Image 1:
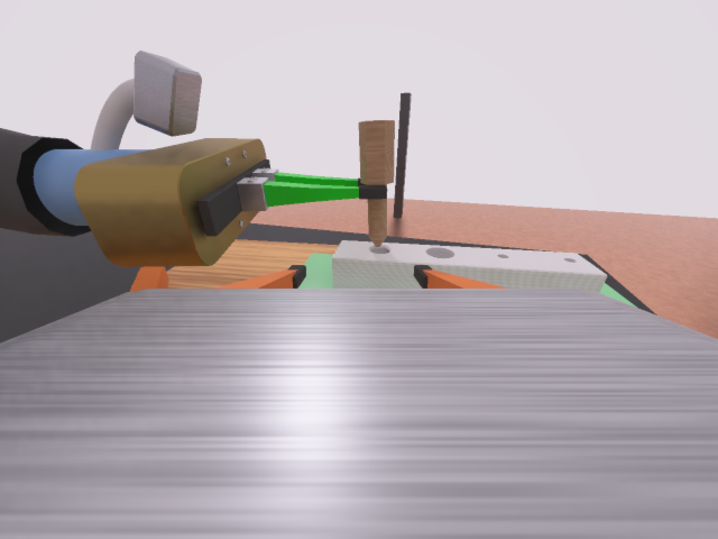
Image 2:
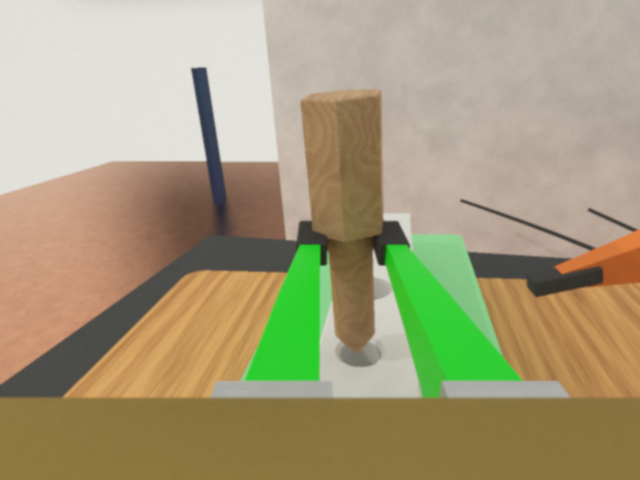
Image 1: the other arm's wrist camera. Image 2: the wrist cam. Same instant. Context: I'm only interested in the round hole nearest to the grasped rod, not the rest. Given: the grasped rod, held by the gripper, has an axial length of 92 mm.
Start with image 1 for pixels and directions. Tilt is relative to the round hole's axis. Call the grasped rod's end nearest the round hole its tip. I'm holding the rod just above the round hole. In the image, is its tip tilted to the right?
Yes
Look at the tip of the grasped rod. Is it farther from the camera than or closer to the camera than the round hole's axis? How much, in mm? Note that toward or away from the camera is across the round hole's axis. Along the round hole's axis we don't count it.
1.5 mm farther
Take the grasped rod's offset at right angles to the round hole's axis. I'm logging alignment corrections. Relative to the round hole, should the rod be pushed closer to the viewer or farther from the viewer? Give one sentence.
It should be pushed closer to the viewer.
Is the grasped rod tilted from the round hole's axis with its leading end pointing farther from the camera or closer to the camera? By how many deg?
1 degree closer
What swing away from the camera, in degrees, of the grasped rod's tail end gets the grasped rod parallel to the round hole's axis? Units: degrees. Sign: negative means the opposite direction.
-1
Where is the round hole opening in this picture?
[380, 249]
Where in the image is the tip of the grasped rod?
[377, 246]
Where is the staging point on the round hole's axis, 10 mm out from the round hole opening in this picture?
[380, 237]
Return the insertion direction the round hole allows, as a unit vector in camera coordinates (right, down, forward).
[0.00, 0.89, 0.45]
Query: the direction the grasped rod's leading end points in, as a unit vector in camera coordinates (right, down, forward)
[0.04, 0.90, 0.43]
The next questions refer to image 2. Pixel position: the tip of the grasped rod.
[355, 349]
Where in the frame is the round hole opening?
[360, 350]
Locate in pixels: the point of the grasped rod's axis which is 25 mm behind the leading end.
[352, 293]
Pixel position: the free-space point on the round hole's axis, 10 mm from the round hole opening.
[359, 328]
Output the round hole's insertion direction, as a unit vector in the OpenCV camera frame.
[0.06, 0.92, 0.39]
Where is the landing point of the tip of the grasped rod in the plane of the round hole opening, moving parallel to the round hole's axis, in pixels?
[356, 353]
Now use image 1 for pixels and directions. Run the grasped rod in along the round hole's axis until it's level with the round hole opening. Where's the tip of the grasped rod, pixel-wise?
[377, 248]
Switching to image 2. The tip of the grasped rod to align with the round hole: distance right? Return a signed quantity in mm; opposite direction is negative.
1.6
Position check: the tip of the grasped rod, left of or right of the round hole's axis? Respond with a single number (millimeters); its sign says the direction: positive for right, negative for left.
-1.6
